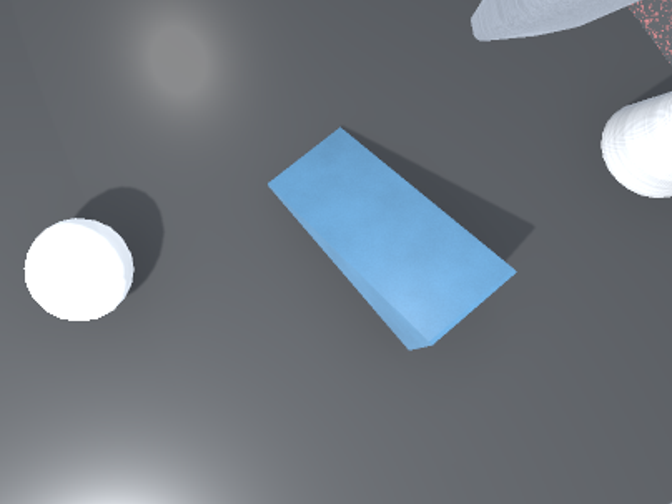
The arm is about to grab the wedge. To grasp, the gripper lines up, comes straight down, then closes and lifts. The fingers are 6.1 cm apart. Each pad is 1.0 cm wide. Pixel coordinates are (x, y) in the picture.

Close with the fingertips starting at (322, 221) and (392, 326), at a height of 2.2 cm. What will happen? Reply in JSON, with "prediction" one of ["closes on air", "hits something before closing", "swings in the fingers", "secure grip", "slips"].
{"prediction": "hits something before closing"}
